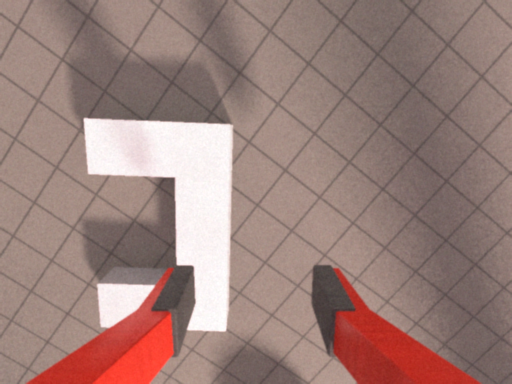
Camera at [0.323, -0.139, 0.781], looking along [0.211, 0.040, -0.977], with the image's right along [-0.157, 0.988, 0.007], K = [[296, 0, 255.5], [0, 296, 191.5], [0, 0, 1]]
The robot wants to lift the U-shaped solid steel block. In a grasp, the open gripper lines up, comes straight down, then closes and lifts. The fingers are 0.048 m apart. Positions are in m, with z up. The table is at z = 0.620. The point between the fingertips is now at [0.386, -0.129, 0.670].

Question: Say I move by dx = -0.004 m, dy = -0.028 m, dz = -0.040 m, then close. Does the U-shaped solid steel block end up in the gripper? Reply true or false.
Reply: true
